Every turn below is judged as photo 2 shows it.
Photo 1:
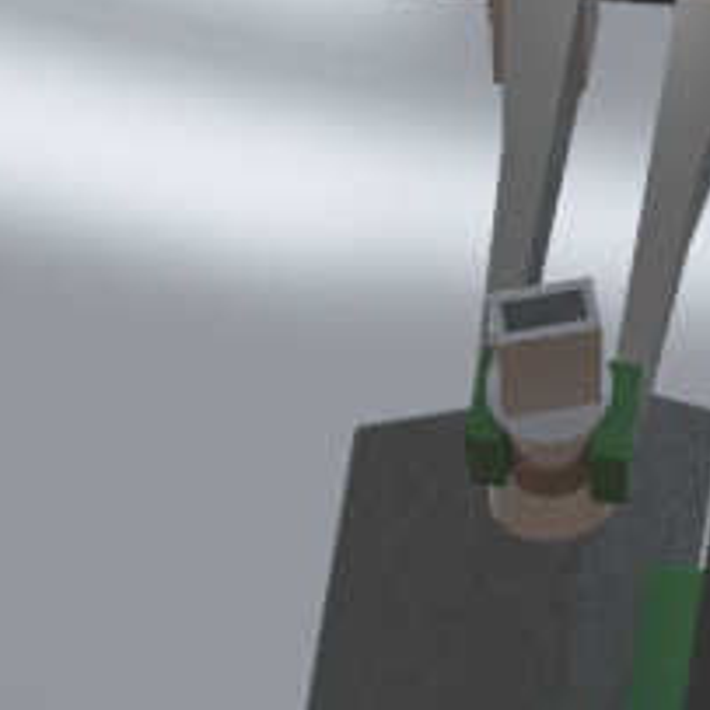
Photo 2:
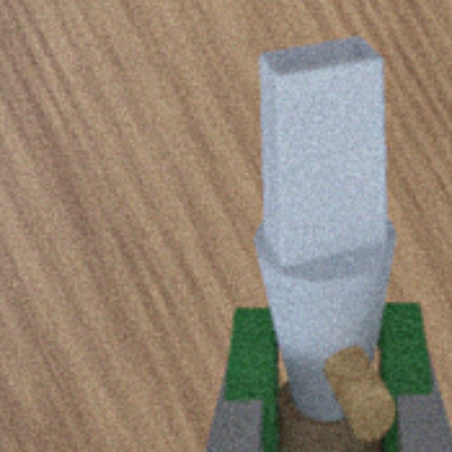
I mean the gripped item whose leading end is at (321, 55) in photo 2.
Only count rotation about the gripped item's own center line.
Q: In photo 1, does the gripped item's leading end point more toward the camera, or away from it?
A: toward
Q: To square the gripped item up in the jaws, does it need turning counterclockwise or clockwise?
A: clockwise
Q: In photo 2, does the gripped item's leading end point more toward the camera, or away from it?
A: toward
